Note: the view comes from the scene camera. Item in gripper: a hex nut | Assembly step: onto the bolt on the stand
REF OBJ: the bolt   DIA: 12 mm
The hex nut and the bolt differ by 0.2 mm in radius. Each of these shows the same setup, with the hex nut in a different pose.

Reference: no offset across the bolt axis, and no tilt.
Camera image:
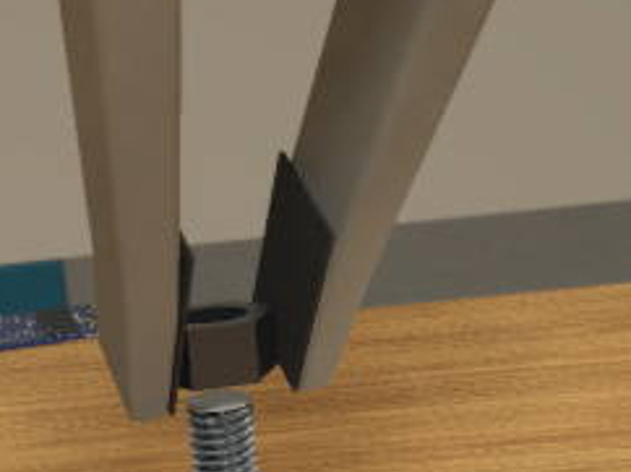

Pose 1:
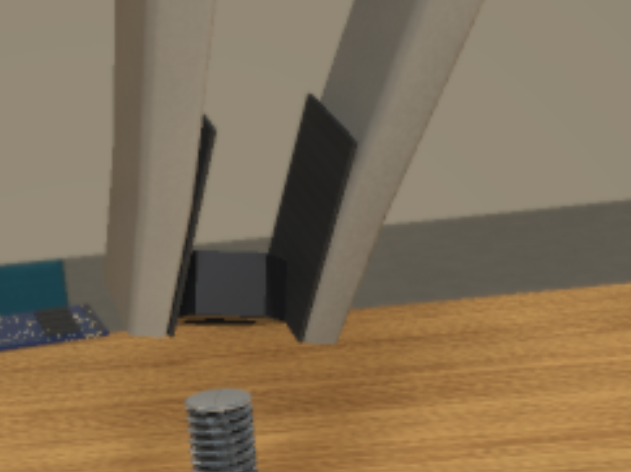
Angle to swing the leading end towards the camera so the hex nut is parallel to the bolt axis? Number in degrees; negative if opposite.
-17
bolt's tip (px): [218, 397]
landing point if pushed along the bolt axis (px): [226, 402]

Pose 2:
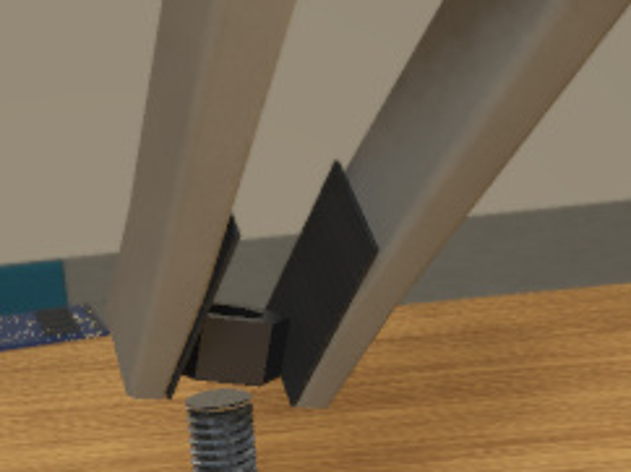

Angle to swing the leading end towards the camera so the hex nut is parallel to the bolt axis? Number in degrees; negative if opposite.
-4
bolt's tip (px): [218, 397]
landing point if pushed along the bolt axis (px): [219, 406]

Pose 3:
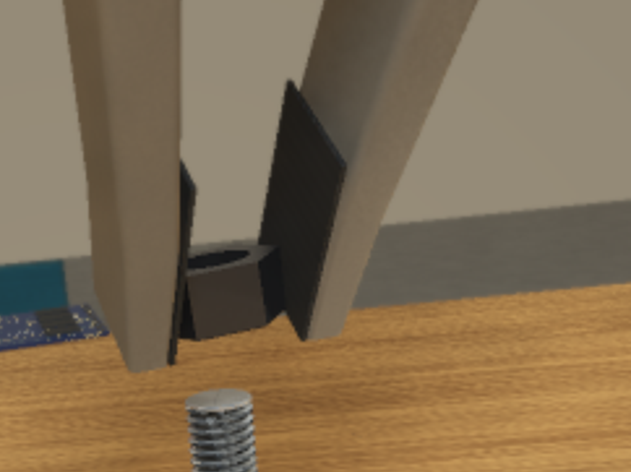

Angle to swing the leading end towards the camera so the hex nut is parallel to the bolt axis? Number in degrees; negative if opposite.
0
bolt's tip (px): [218, 397]
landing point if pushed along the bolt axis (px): [228, 411]

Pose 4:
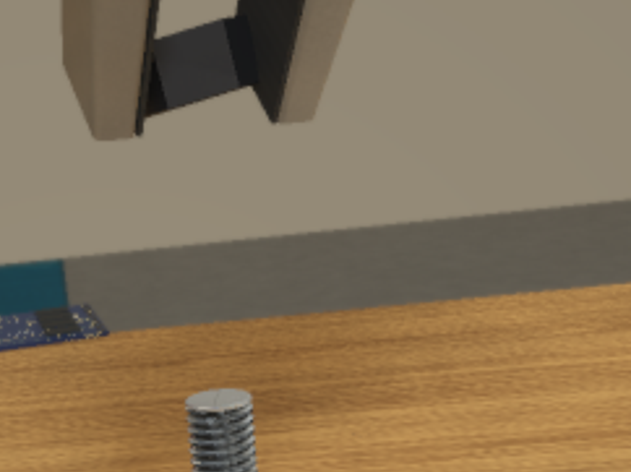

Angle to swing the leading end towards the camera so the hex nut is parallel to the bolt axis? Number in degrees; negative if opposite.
-3
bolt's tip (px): [218, 397]
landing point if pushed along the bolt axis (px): [220, 399]

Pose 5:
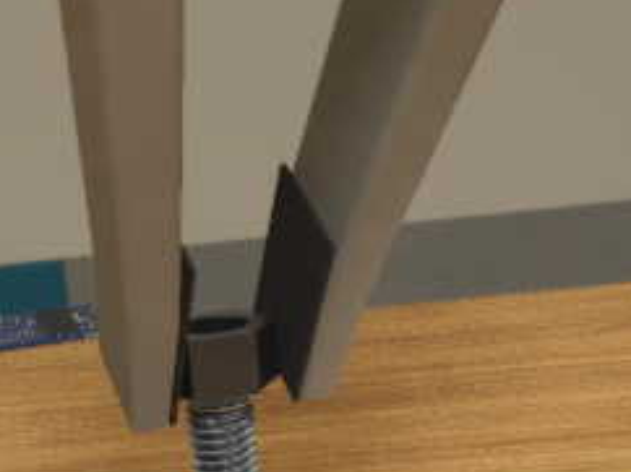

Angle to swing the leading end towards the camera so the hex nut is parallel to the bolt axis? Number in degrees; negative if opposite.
0
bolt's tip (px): [218, 397]
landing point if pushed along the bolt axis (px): [218, 397]

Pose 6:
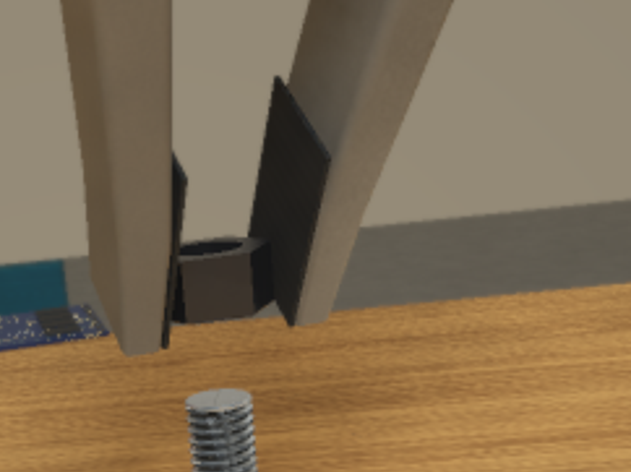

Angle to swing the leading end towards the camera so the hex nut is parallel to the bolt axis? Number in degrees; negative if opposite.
0
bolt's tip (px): [218, 397]
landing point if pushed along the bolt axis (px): [218, 397]

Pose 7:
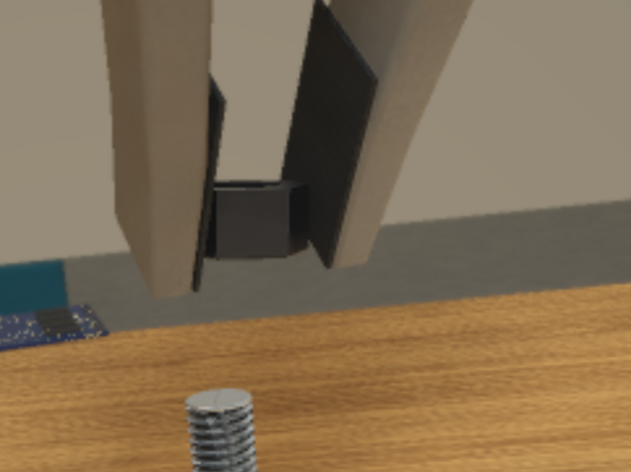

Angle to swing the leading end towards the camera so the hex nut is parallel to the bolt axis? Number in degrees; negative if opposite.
-2
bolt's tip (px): [218, 397]
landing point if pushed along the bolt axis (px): [251, 407]
